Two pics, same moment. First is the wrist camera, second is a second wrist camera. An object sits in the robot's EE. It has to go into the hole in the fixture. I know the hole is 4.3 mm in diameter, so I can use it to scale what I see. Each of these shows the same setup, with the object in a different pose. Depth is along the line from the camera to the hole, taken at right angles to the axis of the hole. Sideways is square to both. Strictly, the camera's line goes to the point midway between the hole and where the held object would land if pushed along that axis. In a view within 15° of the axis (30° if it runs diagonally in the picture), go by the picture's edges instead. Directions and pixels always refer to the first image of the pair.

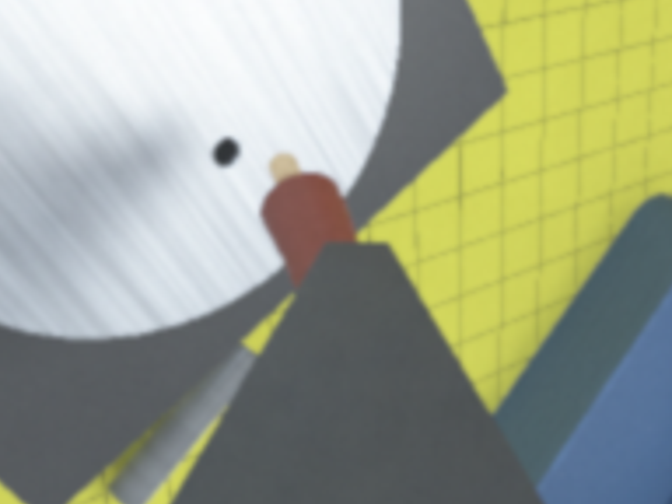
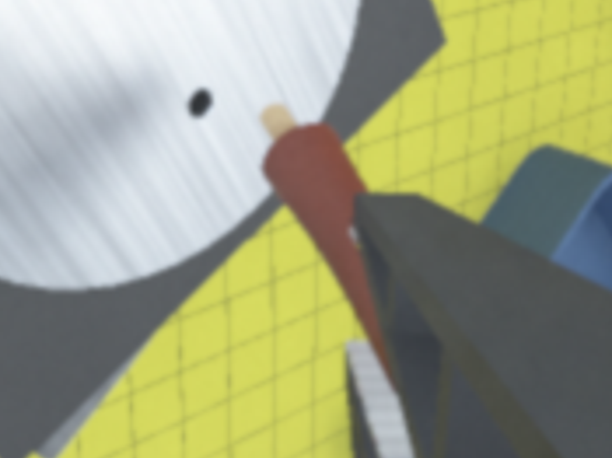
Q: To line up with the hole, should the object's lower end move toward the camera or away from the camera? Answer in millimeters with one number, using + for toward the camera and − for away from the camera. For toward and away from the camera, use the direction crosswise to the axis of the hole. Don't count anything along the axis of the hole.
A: -1.8
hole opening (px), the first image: x=226, y=152
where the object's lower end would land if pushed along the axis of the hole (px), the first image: x=225, y=132
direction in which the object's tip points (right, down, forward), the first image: [-0.33, -0.58, 0.75]
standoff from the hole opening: 15.5 mm

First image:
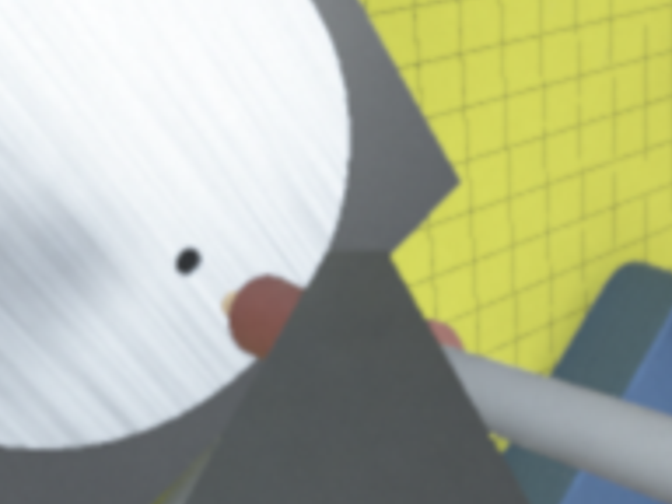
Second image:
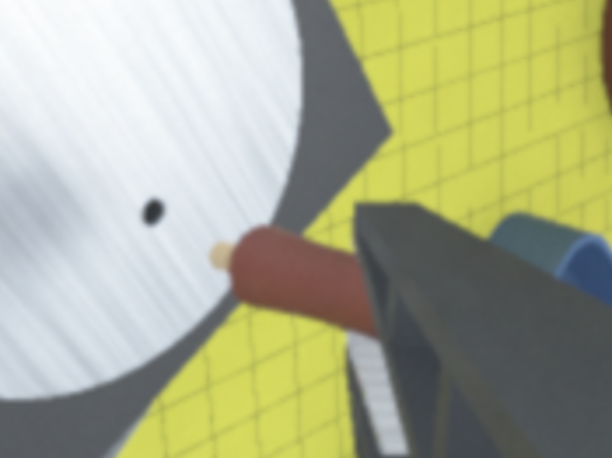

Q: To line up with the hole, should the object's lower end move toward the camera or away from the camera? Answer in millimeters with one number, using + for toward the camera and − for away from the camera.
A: -3.2

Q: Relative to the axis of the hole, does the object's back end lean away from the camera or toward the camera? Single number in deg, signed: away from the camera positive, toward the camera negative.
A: -6
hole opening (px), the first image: x=188, y=261
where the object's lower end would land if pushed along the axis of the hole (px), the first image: x=165, y=261
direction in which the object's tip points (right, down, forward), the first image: [-0.57, -0.02, 0.82]
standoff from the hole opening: 20.4 mm

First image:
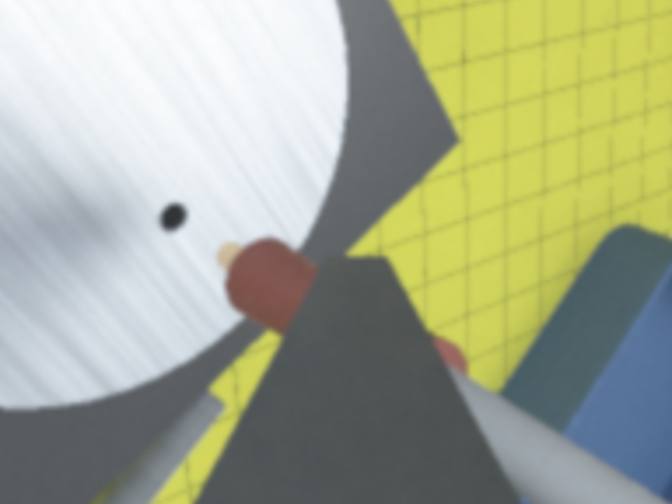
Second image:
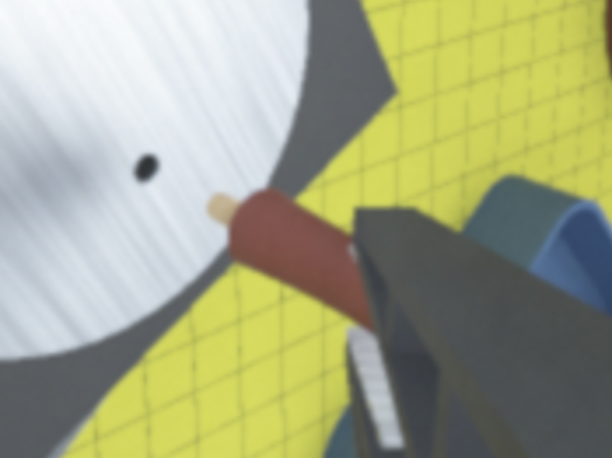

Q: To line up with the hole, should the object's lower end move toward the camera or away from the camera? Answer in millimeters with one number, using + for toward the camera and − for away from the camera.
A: 0.0

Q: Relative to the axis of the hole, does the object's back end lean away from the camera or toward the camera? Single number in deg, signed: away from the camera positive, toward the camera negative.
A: 0
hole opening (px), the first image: x=173, y=217
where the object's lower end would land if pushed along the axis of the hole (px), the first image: x=173, y=217
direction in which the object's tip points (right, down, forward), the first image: [-0.58, -0.23, 0.78]
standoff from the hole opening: 15.9 mm

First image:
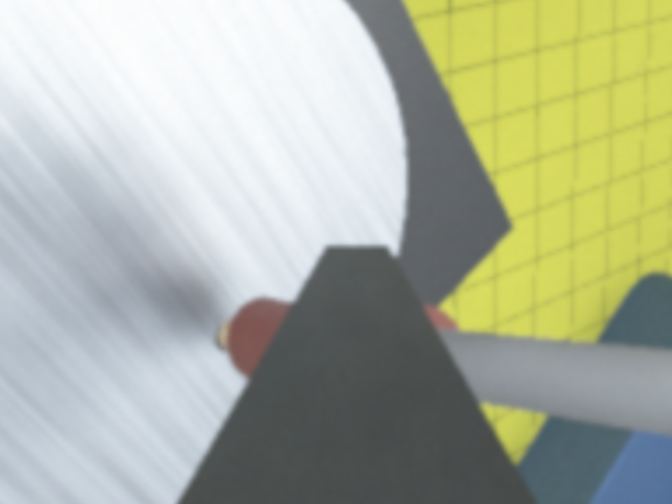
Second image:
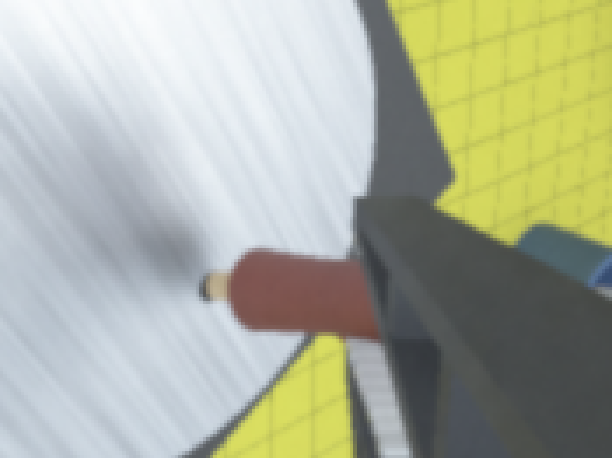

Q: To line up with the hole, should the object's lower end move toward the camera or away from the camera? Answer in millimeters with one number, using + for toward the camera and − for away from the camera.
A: -2.2

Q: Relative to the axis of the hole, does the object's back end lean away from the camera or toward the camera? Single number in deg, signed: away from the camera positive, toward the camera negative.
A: -14
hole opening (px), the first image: x=230, y=336
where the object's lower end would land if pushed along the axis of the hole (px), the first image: x=221, y=326
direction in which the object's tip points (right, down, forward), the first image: [-0.58, 0.10, 0.81]
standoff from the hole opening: 2.7 mm

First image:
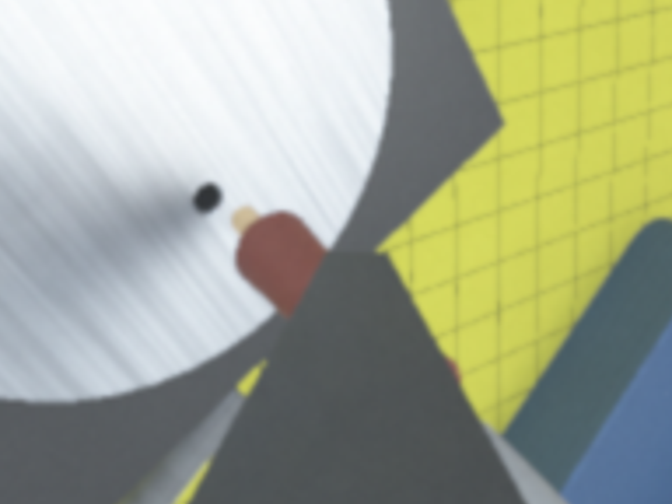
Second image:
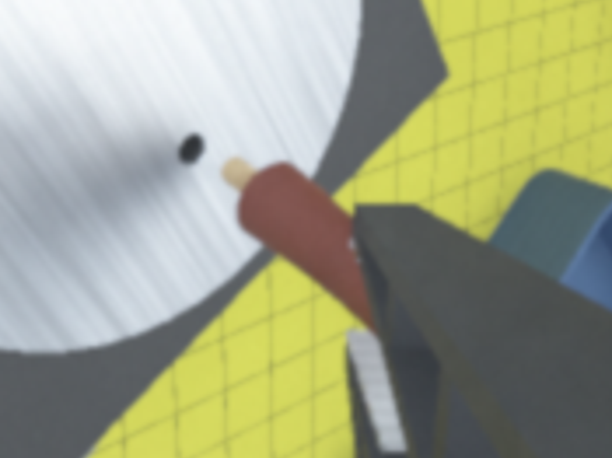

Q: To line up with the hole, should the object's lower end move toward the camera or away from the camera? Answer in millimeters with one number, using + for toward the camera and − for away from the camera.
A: 2.1
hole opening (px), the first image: x=208, y=198
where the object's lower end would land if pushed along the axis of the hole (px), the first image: x=220, y=204
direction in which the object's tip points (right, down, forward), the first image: [-0.51, -0.37, 0.77]
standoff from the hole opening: 6.2 mm
